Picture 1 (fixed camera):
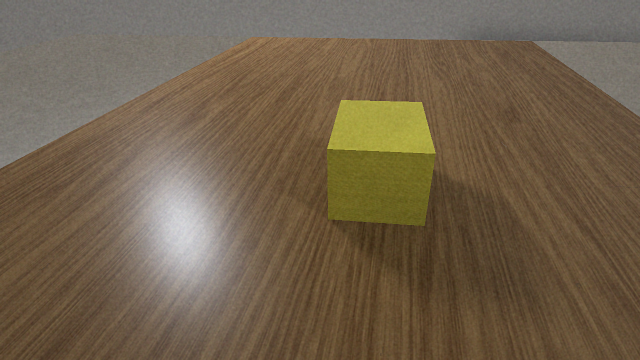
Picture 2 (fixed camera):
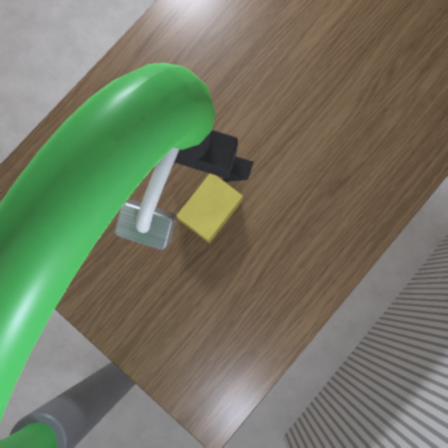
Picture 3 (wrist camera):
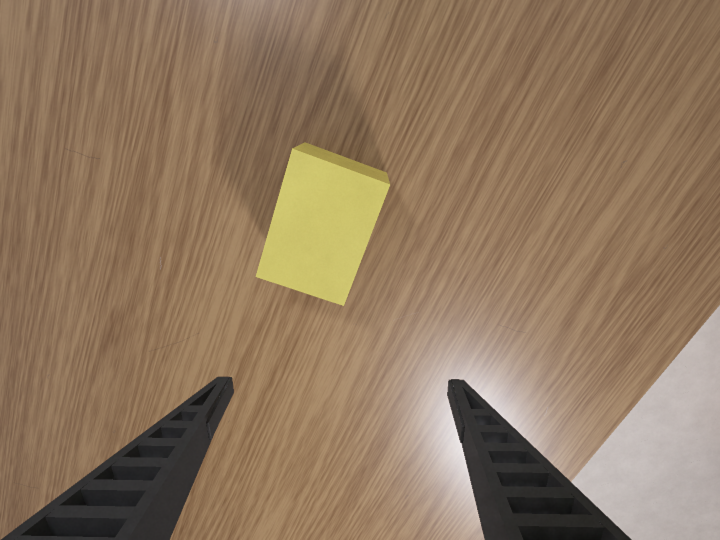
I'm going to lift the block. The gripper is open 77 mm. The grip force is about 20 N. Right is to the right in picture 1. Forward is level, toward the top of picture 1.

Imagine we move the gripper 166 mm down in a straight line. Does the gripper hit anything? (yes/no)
yes
